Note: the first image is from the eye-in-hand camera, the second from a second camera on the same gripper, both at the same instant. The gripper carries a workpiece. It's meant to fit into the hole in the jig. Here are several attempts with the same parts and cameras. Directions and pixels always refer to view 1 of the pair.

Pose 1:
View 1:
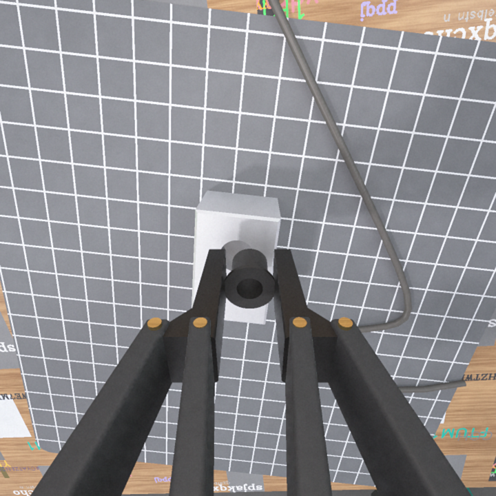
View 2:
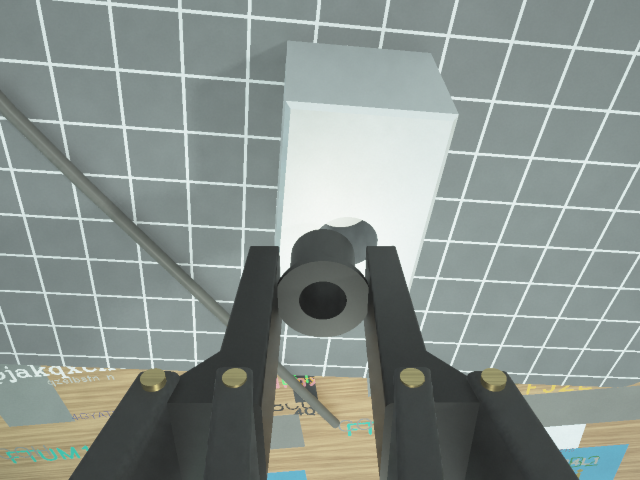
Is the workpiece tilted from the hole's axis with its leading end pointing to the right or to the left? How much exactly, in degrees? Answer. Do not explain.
left, 3 degrees
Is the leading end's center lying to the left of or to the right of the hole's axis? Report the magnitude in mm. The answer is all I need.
right, 7.0 mm
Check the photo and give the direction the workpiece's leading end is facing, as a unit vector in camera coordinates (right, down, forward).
[0.00, -0.52, 0.86]
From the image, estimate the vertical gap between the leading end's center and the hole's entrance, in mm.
6.6 mm

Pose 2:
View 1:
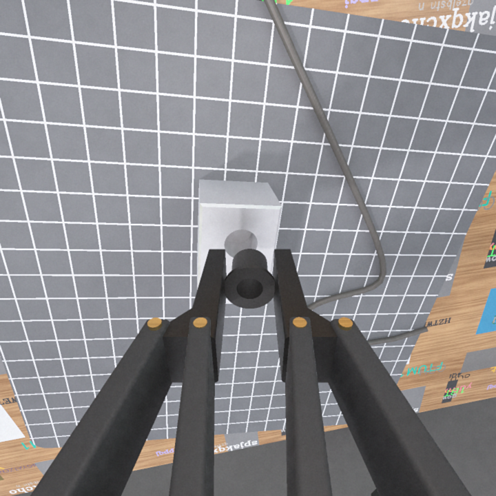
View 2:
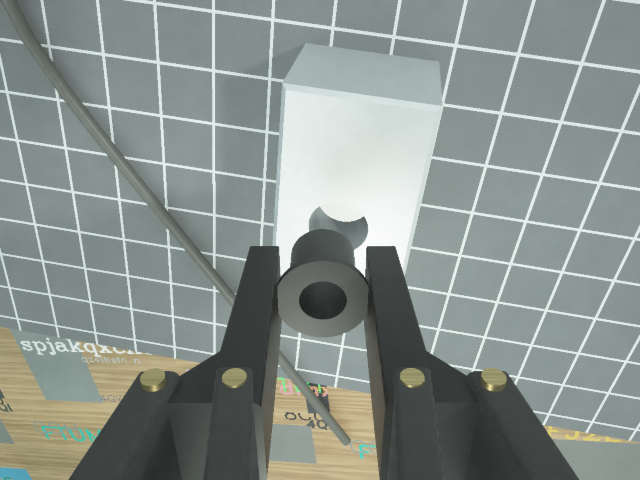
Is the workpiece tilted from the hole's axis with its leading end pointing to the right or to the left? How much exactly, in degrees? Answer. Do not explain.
right, 8 degrees
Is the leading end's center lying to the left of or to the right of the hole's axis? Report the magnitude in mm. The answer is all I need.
right, 1.9 mm
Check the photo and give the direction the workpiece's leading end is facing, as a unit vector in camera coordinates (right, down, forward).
[0.00, -0.52, 0.86]
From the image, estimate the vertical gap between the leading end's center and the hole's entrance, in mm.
17.5 mm
